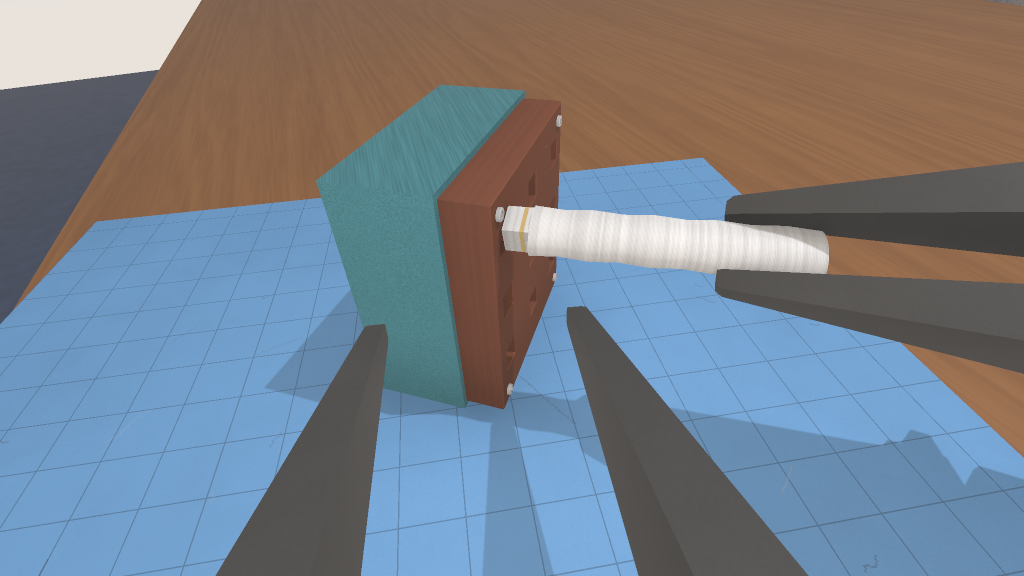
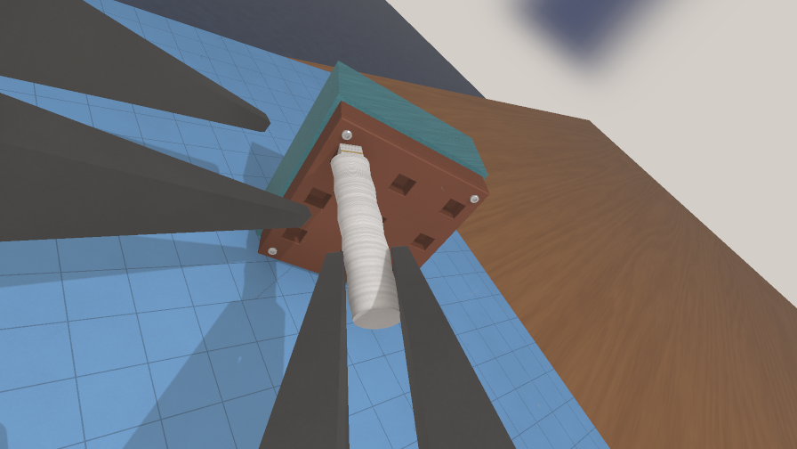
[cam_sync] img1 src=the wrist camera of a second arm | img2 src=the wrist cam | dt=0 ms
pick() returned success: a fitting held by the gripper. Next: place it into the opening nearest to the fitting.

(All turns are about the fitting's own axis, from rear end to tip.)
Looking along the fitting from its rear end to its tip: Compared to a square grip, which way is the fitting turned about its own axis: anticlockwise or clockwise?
Clockwise
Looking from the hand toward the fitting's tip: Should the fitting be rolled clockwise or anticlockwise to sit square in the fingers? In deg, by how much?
17° anticlockwise
